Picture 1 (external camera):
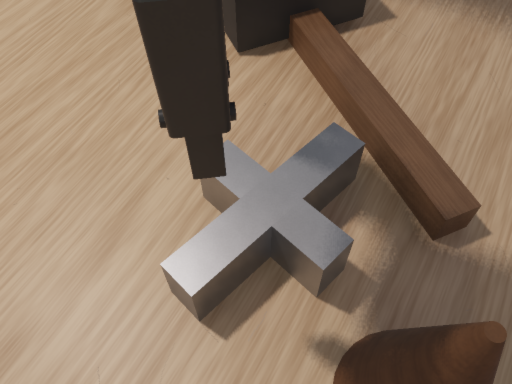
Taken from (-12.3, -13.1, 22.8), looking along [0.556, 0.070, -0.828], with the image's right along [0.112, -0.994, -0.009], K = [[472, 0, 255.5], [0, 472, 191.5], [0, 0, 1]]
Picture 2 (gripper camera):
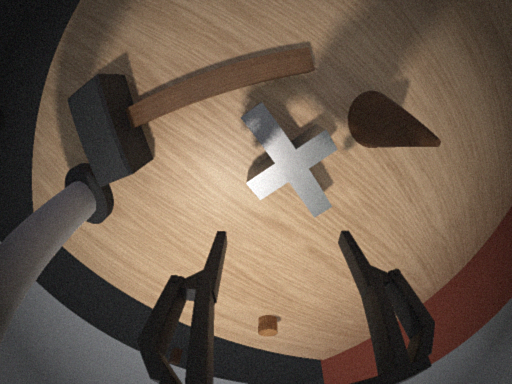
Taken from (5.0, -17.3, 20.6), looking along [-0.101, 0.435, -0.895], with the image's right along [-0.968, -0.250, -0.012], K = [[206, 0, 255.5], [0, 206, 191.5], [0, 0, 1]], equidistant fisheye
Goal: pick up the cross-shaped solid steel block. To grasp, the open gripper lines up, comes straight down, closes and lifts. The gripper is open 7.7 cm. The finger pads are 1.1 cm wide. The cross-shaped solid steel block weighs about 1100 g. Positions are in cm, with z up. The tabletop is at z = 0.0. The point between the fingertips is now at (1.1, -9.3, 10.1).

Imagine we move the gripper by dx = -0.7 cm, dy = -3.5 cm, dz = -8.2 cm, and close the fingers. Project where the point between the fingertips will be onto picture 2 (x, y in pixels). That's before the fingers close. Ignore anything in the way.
(293, 155)

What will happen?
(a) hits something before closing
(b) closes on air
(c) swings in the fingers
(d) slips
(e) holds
e

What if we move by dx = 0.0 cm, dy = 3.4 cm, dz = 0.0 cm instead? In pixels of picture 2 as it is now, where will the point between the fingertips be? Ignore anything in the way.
(270, 271)

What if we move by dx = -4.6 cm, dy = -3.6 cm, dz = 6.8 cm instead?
(423, 286)

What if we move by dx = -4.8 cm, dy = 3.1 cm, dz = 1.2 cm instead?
(330, 287)

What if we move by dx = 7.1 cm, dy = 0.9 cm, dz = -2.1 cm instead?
(187, 208)
